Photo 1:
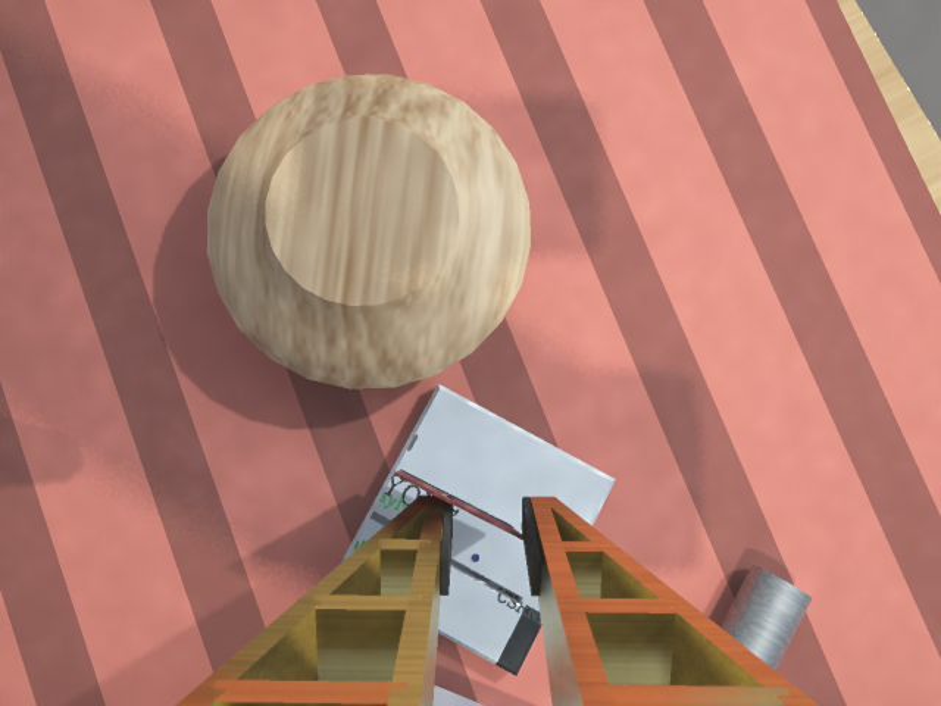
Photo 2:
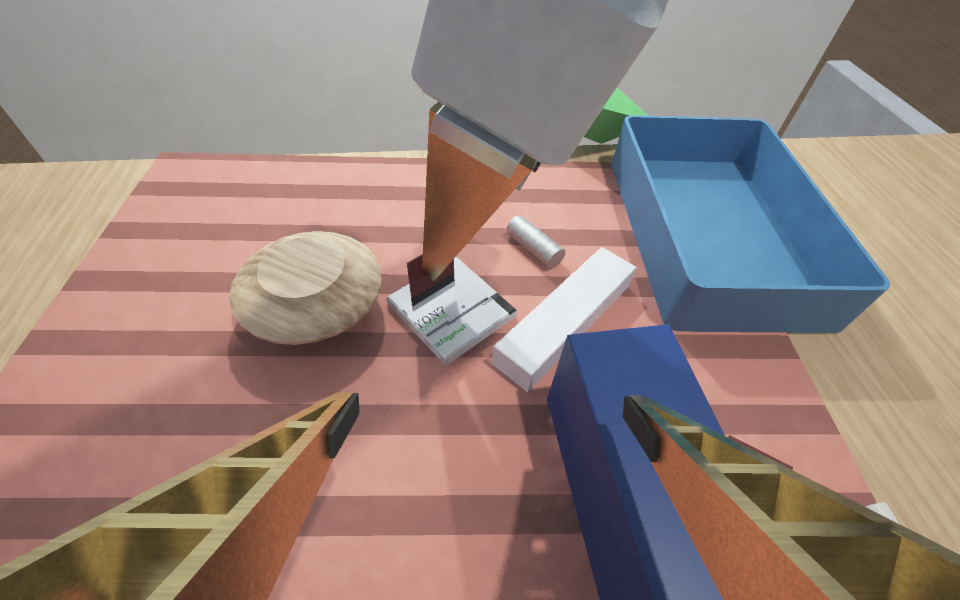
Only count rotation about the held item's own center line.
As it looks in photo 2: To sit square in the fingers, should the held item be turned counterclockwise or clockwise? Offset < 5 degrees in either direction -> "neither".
Counterclockwise
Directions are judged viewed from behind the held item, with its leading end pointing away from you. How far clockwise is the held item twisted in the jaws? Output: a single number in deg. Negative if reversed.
25.9
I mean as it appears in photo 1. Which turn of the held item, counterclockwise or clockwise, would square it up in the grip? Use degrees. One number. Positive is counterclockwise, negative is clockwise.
25.9
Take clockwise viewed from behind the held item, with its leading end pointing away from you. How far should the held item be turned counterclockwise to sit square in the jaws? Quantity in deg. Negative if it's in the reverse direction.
25.9
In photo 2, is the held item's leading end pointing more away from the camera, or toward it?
Away
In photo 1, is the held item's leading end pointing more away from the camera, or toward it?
Away
